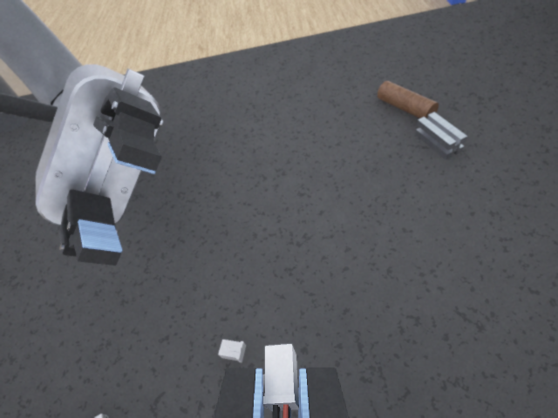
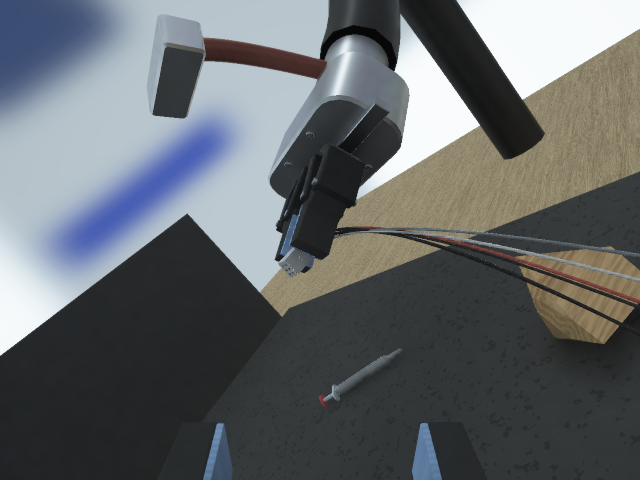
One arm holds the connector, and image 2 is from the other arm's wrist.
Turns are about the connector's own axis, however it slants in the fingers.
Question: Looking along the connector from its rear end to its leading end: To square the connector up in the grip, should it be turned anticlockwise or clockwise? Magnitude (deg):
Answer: Clockwise, 9°
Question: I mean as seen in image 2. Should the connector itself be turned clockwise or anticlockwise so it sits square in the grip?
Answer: Anticlockwise
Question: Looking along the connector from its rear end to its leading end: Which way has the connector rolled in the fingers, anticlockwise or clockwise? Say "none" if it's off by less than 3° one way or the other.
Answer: Anticlockwise
